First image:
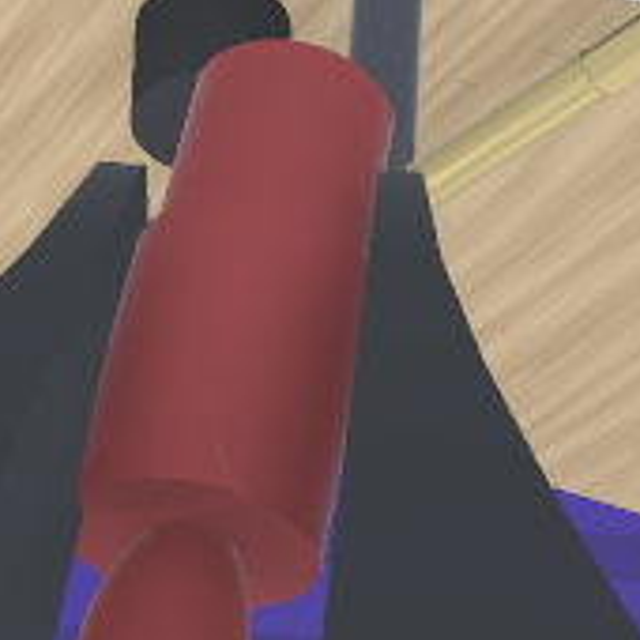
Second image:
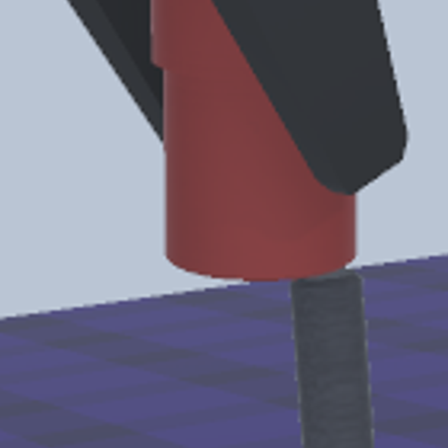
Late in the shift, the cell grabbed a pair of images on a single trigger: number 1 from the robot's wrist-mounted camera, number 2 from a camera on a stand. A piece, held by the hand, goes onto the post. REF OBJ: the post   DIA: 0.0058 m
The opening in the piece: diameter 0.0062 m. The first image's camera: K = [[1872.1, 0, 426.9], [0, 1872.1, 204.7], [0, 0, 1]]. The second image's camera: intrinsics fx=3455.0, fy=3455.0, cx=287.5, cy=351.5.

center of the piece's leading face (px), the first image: (295, 106)
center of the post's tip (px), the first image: (377, 157)
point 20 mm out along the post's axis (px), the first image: (365, 372)
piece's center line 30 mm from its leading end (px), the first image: (208, 465)
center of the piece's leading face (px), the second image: (260, 256)
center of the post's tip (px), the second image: (325, 273)
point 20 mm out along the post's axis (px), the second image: (306, 19)
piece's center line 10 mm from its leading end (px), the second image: (260, 126)
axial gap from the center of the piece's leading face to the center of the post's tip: 4 mm
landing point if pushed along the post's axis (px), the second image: (264, 303)
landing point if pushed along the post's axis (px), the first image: (299, 69)
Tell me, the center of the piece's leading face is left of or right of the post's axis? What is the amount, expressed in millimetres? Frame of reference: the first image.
left, 6 mm
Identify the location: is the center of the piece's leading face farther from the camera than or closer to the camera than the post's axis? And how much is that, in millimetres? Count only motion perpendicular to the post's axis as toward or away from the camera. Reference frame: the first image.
closer, 9 mm
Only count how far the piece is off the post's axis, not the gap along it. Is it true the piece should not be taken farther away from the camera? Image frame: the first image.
No
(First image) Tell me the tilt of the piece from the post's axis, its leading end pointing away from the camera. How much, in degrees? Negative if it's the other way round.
-2
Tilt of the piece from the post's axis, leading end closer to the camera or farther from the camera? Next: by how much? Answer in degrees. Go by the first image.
closer, 2 degrees
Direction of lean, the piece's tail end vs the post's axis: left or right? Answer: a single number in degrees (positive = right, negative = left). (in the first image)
-6
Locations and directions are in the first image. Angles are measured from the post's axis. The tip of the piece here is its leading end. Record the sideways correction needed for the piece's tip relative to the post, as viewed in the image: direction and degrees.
Left, 6°
